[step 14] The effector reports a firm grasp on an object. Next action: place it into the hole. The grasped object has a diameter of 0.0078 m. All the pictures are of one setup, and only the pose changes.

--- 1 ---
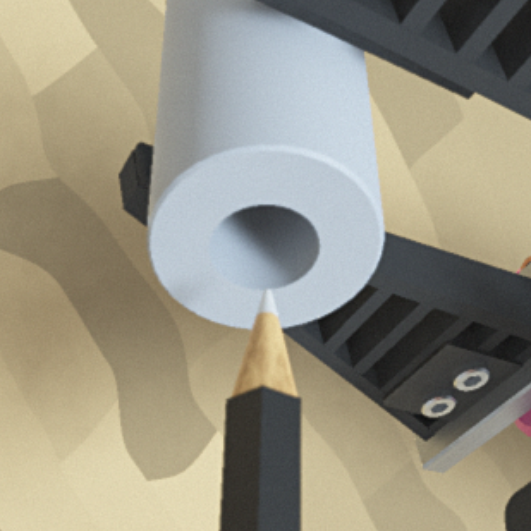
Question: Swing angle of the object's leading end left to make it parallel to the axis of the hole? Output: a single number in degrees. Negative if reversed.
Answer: 1.8

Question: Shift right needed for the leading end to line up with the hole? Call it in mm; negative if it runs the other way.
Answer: -0.3

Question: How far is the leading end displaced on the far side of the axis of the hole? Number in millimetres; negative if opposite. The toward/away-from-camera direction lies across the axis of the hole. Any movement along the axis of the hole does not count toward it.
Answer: -0.6

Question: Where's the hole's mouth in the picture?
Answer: (264, 249)

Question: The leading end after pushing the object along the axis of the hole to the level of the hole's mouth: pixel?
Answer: (266, 244)

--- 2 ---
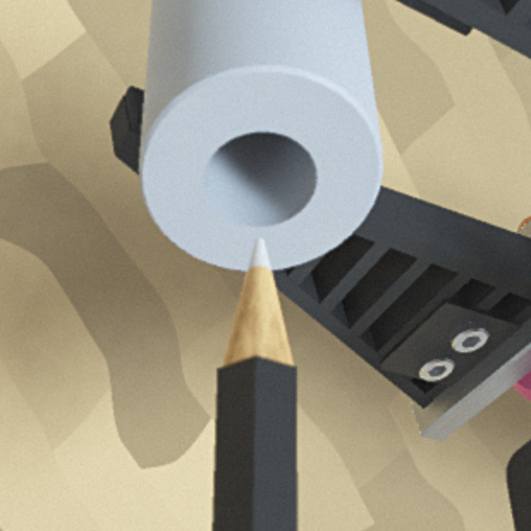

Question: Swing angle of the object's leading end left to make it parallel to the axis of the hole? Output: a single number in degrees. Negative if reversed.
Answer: 1.9

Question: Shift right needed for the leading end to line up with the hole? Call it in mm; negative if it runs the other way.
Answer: 0.2

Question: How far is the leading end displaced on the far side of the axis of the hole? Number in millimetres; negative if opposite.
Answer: -2.3

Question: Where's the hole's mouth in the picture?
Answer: (260, 181)

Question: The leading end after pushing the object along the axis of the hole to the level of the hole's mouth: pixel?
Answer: (257, 162)

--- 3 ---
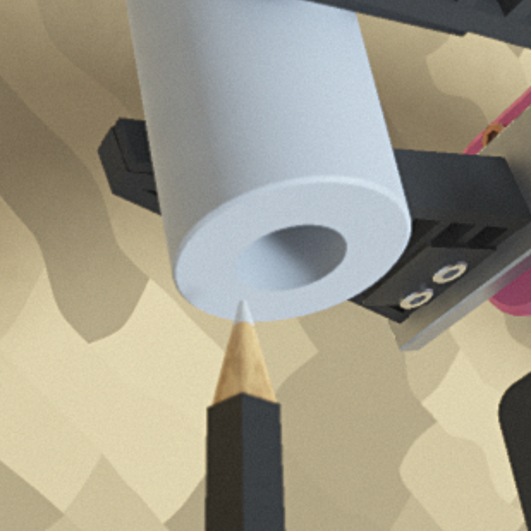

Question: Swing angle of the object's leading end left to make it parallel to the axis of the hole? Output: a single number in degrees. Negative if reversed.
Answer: 6.7

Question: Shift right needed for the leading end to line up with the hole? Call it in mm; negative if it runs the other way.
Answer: 5.7

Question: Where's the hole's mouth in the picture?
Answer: (291, 259)

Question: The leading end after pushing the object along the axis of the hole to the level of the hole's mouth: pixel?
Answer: (236, 270)

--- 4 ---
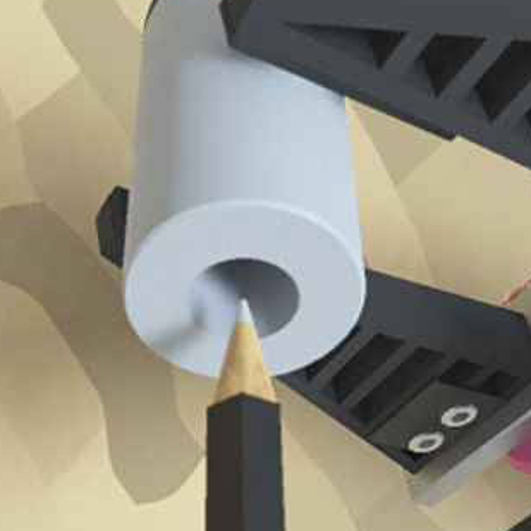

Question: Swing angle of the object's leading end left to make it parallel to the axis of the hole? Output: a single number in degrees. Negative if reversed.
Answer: 0.0

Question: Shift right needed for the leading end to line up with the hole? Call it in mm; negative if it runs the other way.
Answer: 0.0

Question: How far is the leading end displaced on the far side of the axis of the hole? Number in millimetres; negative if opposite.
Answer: 0.0

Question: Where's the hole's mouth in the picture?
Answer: (242, 301)

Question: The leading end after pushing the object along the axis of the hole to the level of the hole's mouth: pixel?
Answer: (242, 301)

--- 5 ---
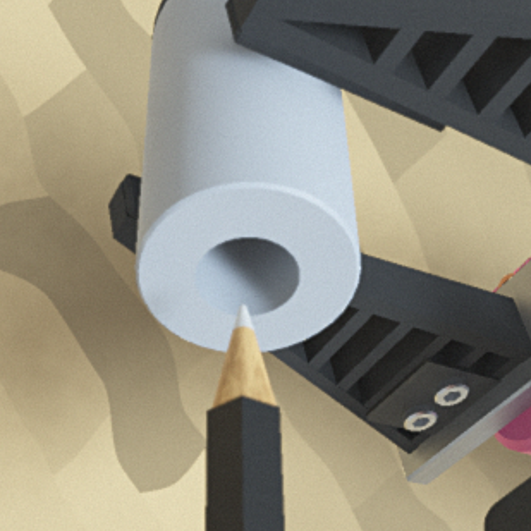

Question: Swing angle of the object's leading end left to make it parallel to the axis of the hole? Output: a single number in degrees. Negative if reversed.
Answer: 0.0

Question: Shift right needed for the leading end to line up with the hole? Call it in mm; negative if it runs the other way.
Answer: 0.5

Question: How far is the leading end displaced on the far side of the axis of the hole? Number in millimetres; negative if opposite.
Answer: -3.6

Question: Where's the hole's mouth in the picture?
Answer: (247, 278)

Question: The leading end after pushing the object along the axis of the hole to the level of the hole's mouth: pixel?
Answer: (241, 253)

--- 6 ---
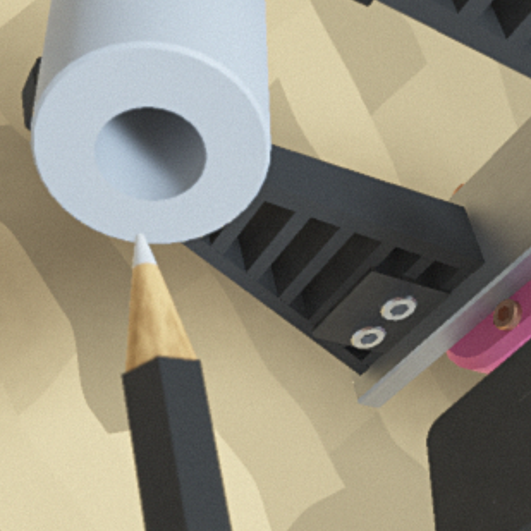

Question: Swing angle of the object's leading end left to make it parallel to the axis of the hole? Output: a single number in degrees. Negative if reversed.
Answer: -10.7

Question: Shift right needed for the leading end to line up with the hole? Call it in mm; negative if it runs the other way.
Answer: 0.6

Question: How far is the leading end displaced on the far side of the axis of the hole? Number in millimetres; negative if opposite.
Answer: -3.7

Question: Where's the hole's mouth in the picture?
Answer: (150, 156)

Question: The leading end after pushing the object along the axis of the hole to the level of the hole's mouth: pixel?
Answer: (146, 124)

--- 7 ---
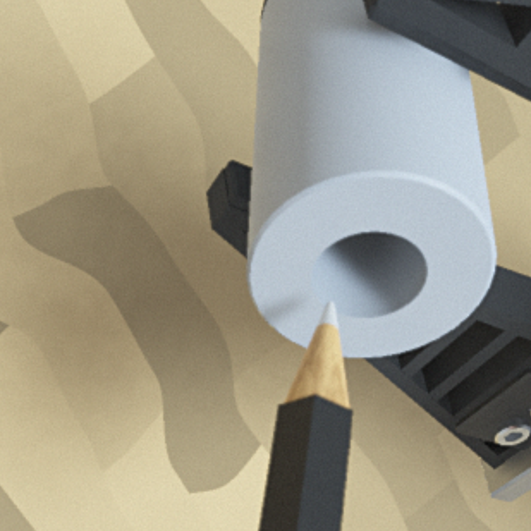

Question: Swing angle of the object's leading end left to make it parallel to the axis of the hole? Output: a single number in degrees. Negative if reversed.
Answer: 5.8

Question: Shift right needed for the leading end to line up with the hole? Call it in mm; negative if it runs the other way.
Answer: 3.9

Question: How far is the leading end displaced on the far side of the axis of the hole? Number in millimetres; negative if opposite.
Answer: 0.8

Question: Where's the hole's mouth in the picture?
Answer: (368, 276)

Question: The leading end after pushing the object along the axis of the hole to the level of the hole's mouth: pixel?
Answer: (330, 285)
